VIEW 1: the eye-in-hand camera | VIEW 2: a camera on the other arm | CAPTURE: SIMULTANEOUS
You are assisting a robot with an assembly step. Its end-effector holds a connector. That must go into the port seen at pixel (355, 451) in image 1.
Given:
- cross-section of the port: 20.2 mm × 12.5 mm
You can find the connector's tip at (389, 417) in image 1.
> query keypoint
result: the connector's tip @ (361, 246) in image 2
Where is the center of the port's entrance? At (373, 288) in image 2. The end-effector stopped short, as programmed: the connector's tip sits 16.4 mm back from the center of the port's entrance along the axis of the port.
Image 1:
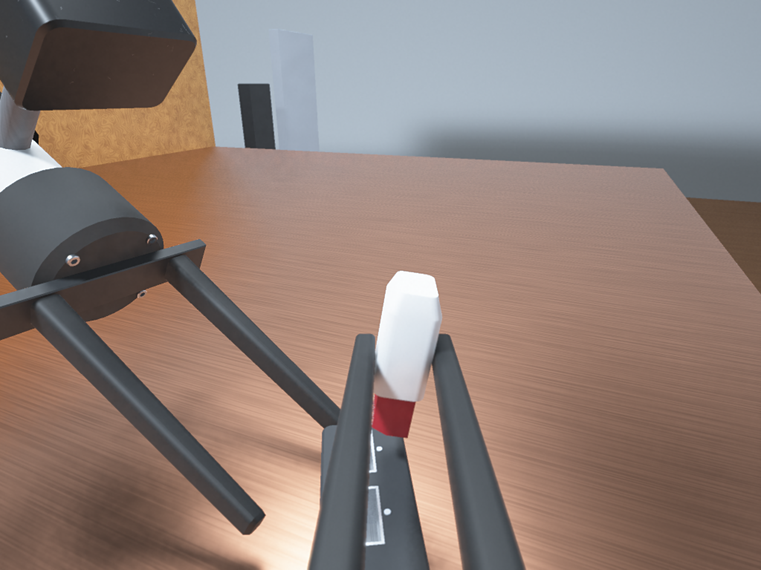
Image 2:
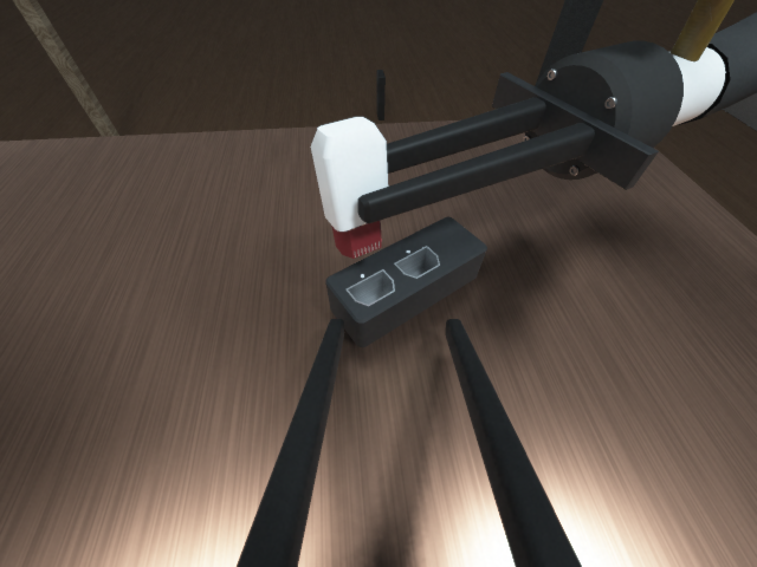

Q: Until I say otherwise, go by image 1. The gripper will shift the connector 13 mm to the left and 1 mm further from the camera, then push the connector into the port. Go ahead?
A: Not yet. Tilt the connector's upper end 9 degrees to the left, pivoting on its tip. Roll it 6 degrees anticlockwise, as seen from its upper end. Then make that move, and push it straight in.
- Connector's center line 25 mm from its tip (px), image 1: (401, 357)
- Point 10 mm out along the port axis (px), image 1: (354, 429)
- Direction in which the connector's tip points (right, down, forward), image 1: [-0.16, 0.91, 0.39]
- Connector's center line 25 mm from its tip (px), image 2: (355, 196)
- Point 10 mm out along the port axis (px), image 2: (373, 275)
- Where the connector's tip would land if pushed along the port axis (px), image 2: (362, 269)
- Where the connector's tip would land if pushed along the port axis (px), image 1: (389, 452)
